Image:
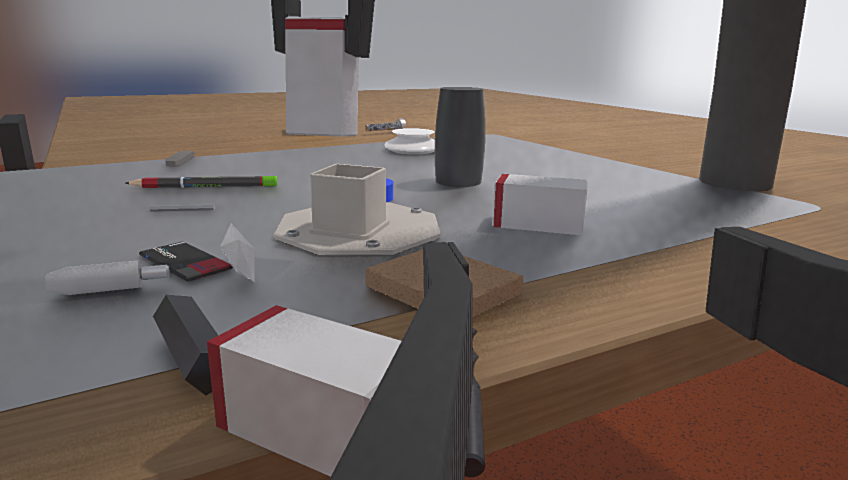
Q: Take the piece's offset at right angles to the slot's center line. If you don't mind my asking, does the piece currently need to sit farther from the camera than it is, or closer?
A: farther
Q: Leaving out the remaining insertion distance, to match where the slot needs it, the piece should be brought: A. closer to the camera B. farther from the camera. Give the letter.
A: B
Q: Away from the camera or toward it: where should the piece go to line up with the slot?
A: Away from it
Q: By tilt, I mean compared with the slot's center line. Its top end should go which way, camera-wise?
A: Toward the camera.
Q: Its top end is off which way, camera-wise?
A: Away from the camera.
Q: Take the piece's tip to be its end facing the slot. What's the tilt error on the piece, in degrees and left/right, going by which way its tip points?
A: 2.4° left
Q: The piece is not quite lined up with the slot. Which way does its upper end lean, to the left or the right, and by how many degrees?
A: To the right, 2.4°
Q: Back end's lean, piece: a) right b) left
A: a
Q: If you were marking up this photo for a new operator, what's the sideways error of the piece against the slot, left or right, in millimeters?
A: Left, 12.0 mm
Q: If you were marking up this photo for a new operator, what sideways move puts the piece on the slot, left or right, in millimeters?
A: Right, 12.0 mm
